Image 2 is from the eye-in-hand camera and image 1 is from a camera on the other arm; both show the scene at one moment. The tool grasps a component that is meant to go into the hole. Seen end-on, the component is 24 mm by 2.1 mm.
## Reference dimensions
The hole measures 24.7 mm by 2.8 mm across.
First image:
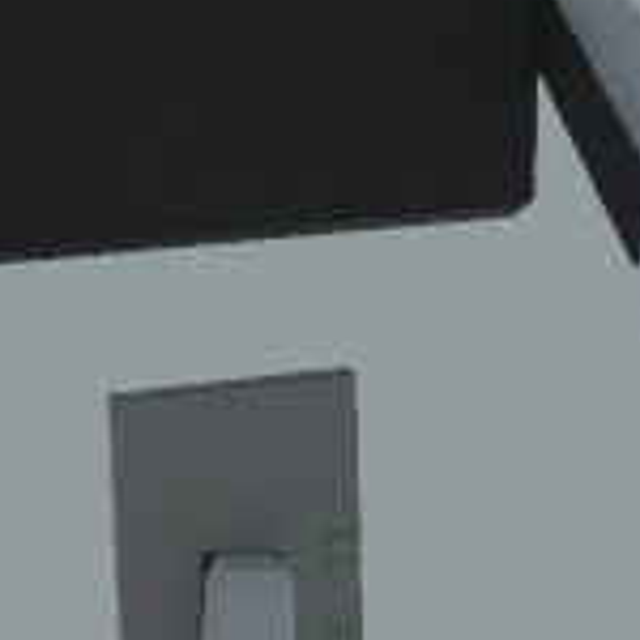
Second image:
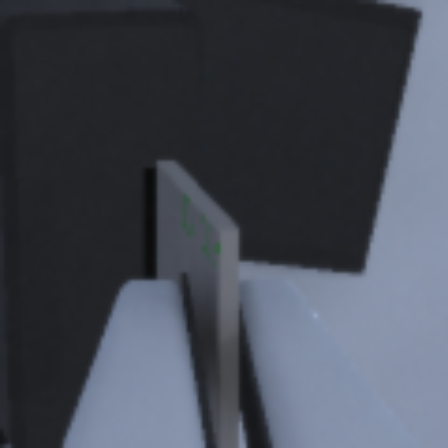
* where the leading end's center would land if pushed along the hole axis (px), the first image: [230, 192]
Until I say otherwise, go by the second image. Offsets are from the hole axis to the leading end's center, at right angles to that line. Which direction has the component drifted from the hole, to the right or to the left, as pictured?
It has drifted to the left.
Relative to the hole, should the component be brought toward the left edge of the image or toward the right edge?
It should be brought toward the right edge.
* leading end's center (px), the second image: [166, 266]
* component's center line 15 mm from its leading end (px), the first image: [237, 529]
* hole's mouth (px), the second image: [155, 266]
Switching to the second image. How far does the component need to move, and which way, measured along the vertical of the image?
5.5 mm toward the bottom
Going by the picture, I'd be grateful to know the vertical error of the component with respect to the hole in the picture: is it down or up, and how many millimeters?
Up, 5.5 mm
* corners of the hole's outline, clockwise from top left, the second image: [143, 168], [165, 166], [167, 361], [145, 363]
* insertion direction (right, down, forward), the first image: [0.00, -0.97, -0.25]
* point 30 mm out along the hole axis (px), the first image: [171, 473]
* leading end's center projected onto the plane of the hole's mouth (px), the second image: [124, 225]
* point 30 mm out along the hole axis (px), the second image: [226, 339]
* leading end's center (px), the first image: [232, 382]
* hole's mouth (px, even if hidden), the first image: [165, 184]
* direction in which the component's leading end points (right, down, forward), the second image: [-0.25, -0.25, 0.93]
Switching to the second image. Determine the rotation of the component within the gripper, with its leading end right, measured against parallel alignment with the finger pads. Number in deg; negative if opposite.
-8
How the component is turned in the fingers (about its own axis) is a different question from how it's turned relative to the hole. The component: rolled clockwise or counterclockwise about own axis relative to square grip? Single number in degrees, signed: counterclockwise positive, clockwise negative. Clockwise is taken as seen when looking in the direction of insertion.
1
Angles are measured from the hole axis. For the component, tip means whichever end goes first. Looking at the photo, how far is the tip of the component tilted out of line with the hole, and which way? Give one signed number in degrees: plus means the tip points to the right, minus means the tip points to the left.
4°
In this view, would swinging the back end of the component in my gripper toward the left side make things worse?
Yes
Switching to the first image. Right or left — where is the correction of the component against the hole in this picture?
Left
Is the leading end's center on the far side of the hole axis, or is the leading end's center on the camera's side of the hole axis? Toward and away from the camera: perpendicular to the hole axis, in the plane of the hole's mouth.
camera's side
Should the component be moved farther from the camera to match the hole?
Yes
